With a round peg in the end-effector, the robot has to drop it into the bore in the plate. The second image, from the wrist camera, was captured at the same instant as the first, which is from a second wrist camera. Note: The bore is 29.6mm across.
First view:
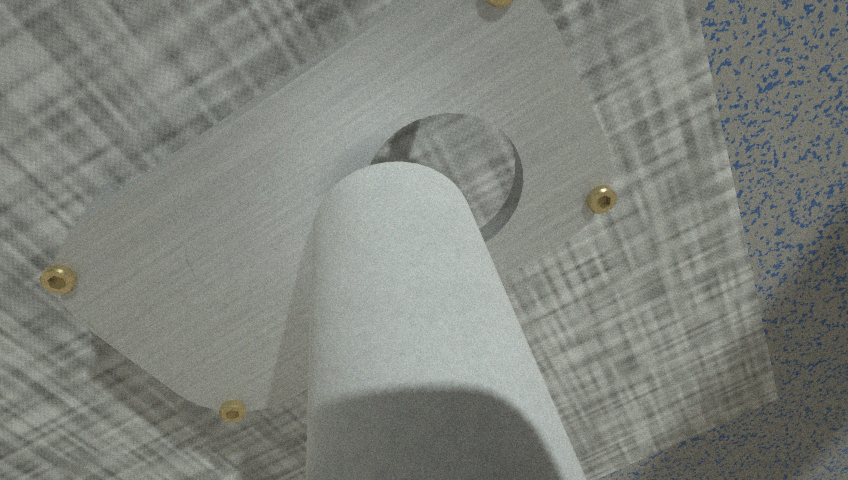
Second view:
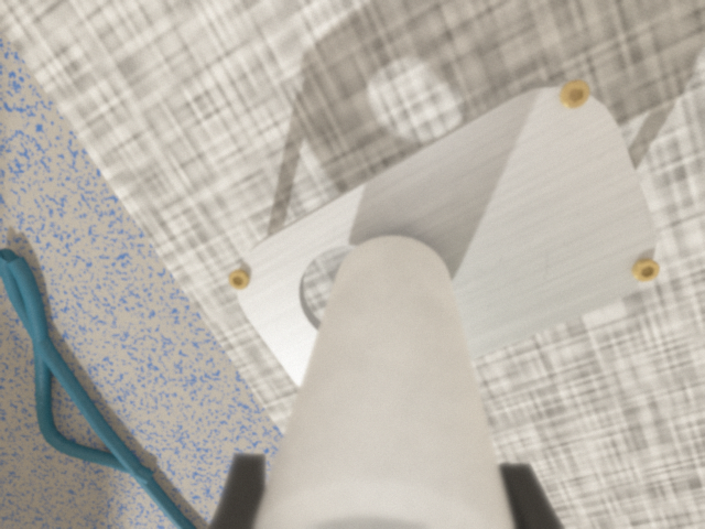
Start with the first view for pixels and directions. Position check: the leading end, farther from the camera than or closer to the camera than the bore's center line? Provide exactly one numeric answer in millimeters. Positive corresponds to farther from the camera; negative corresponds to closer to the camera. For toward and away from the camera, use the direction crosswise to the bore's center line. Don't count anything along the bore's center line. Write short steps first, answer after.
The first view: leading end at (392, 228), bore at (445, 190)
The second view: leading end at (392, 286), bore at (353, 297)
Let g be the gap along the axis, d the offset away from the first view's camera, and s the offset to the right in the first view
s ≈ -11.1 mm
In the first view it looks 2.8 mm out along the axis: 0.5 g + 0.86 d + 0.09 s = 2.8
In the second view it looks -5.0 mm out along the axis: 0.47 g - 0.79 d + 0.4 s = -5.0
Solving: g = 3.2 mm, d = 2.6 mm
Answer: 2.6

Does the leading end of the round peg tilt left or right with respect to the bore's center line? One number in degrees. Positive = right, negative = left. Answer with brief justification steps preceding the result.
Leading end at (392, 228)
50 mm back along its center line: (438, 468)
If it were straight, that would be at (445, 467)
The difference has a component of 5.9 px left
At about 9.16 px/mm, that's 5.9 / 9.16 = 0.6 mm
Its back end leans asin(0.6 / 50) = 1° that way, so its leading end points right
Answer: 1
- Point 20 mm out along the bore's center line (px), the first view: (469, 251)
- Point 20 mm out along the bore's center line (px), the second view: (343, 338)
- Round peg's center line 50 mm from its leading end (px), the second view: (386, 435)
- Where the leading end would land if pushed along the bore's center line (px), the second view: (393, 281)
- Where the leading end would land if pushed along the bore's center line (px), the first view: (390, 219)
